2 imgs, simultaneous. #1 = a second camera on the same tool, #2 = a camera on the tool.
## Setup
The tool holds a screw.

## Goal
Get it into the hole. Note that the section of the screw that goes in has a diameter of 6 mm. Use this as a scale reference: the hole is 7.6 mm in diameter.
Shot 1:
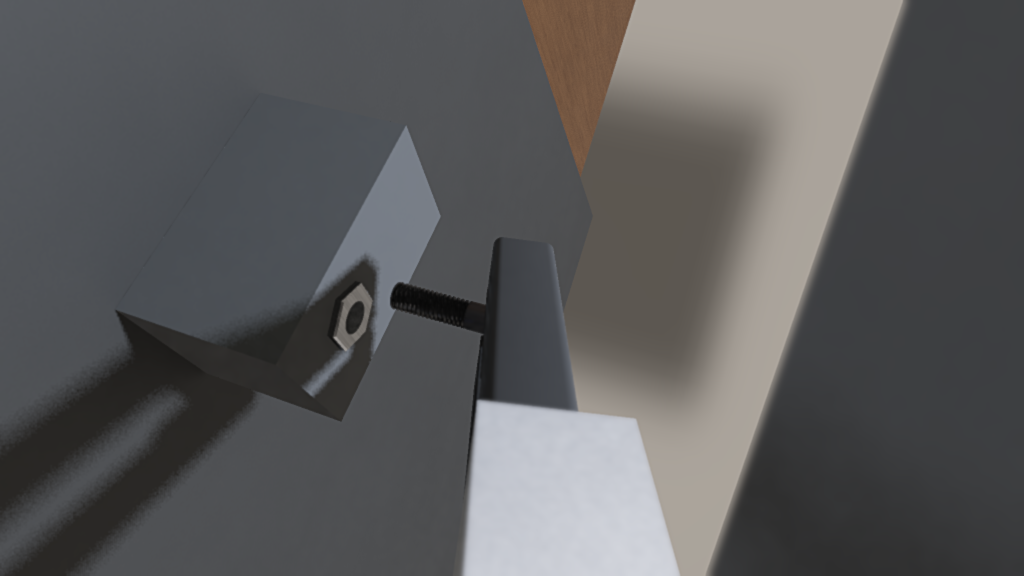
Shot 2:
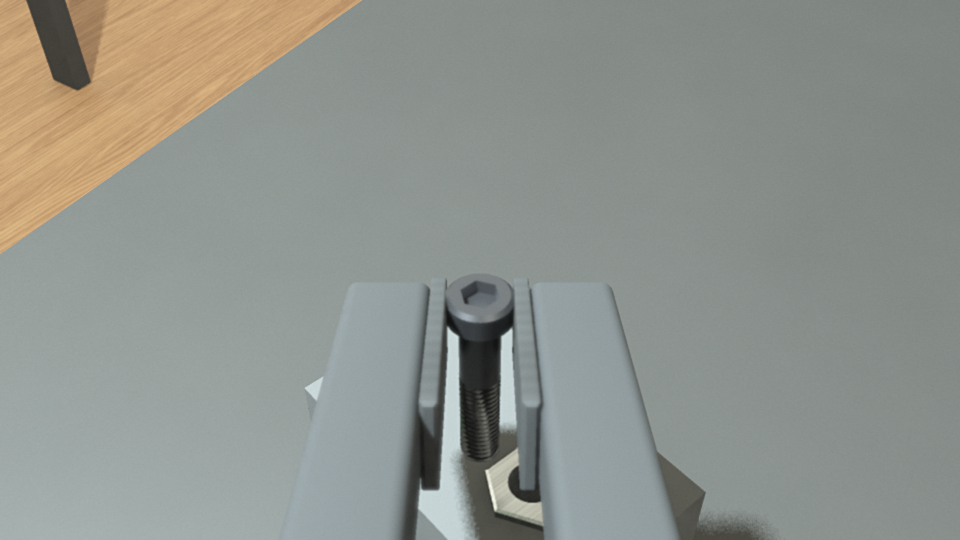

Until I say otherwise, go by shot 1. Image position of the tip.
(395, 295)

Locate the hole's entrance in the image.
(355, 317)

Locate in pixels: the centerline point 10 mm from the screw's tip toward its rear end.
(440, 307)

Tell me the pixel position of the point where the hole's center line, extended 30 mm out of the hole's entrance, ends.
(483, 357)

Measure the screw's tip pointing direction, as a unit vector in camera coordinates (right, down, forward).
[-0.94, -0.25, 0.22]

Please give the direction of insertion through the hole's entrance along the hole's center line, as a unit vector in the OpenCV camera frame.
[-0.93, -0.26, 0.26]

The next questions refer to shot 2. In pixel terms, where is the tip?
(479, 447)

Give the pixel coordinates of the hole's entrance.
(531, 482)

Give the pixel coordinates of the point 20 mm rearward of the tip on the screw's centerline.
(479, 355)

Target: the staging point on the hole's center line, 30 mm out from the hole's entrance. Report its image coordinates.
(539, 356)

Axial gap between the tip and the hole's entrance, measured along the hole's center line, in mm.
9.3 mm

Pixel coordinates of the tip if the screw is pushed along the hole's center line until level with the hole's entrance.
(479, 482)

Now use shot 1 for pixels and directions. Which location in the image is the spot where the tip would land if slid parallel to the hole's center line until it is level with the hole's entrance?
(356, 283)

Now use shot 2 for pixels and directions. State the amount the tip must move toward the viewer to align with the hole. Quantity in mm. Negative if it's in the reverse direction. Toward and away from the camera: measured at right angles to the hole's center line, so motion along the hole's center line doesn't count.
-0.4

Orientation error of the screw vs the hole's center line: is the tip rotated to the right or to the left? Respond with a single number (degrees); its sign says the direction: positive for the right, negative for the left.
0.1

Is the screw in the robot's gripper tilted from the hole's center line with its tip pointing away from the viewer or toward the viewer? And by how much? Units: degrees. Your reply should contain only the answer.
2.5 degrees toward
